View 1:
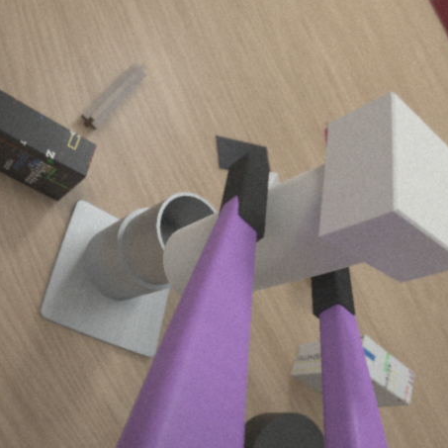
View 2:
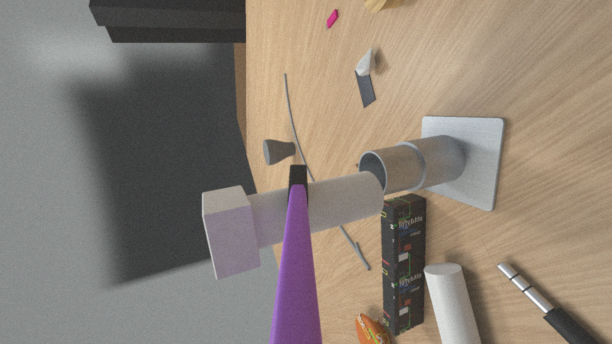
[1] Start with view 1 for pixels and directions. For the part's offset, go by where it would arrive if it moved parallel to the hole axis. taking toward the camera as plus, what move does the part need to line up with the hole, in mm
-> -14.6 mm
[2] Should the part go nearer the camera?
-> No
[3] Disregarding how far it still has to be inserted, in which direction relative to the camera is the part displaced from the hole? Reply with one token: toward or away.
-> toward
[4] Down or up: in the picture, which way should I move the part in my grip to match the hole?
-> up
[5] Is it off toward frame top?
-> No
